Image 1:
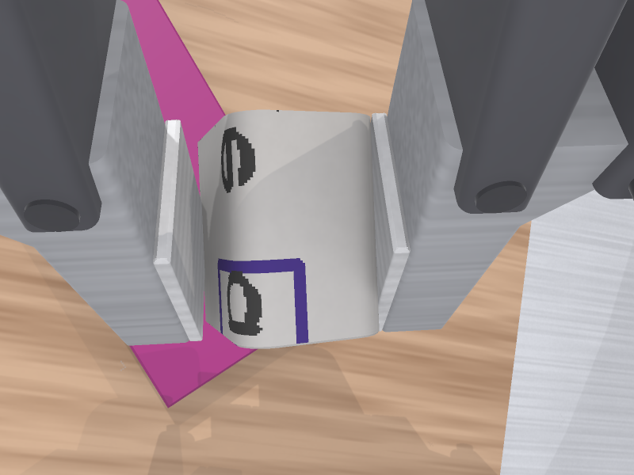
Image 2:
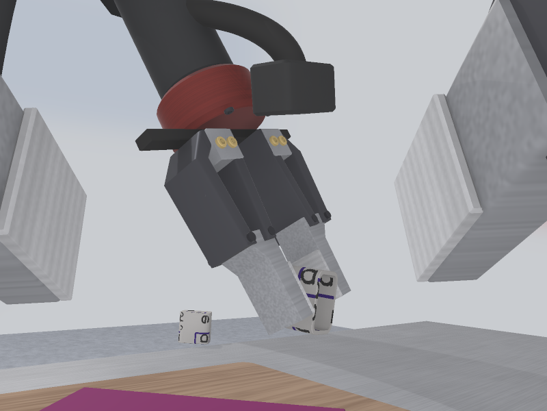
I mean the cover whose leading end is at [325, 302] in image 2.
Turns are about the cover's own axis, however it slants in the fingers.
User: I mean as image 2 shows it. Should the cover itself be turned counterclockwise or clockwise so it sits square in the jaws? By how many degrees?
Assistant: Counterclockwise, 17°

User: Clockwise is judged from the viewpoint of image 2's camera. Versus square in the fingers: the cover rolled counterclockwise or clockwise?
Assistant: Clockwise
